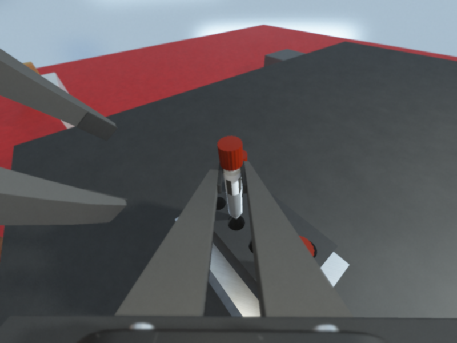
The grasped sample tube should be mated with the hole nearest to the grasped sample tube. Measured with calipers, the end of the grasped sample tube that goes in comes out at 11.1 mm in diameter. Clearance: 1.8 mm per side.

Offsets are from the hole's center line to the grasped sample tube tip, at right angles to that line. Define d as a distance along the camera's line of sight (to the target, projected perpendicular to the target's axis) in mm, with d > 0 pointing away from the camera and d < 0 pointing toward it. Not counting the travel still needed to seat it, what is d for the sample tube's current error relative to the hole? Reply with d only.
4

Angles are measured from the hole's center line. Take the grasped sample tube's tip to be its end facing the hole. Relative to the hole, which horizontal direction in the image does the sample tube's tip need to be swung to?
Left

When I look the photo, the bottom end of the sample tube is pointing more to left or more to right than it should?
right
